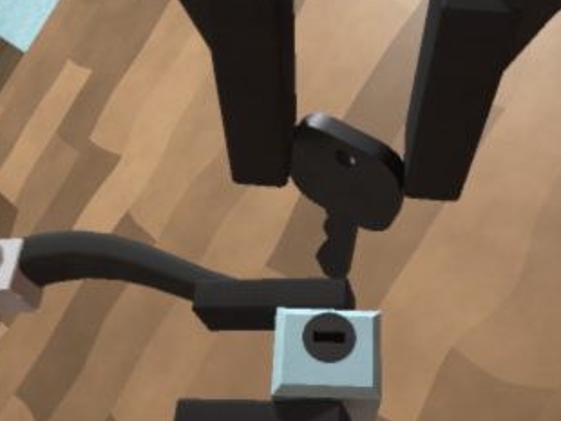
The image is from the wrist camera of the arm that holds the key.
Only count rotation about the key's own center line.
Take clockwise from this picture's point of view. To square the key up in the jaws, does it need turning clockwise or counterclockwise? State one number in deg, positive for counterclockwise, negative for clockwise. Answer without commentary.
+26
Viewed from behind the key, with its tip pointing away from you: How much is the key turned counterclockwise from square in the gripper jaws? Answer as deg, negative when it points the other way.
-26
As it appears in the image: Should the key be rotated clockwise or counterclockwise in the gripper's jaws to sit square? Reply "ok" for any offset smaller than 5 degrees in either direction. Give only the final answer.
counterclockwise
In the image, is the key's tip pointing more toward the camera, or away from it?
away
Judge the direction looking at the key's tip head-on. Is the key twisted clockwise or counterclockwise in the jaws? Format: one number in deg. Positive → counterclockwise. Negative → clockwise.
+26
